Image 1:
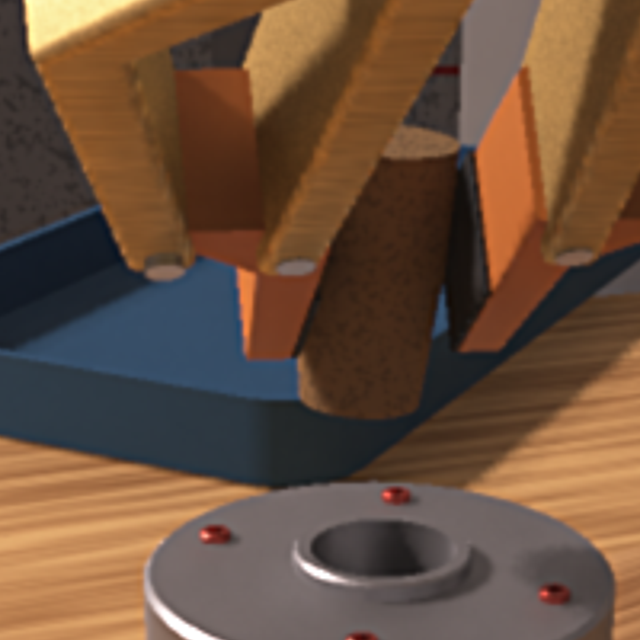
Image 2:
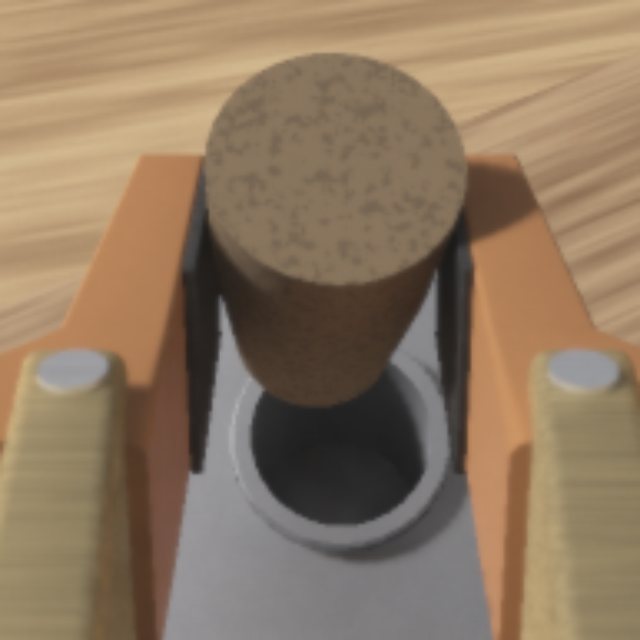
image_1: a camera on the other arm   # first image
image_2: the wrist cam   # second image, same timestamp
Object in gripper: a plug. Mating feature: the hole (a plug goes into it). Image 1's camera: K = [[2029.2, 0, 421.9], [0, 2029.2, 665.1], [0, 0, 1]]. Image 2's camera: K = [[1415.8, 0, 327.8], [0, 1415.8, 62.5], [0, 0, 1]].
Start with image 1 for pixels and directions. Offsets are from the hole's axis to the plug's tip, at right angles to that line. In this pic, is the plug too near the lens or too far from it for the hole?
Too far
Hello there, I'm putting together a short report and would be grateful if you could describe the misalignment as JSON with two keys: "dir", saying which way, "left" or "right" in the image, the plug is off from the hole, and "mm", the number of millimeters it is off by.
{"dir": "left", "mm": 3.7}
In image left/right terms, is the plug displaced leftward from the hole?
Yes
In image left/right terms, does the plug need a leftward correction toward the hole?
No
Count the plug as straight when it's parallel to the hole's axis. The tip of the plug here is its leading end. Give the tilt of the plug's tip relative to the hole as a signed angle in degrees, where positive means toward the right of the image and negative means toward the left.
-3.2°
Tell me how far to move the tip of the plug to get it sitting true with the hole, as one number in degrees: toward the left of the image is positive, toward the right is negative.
-3.2°
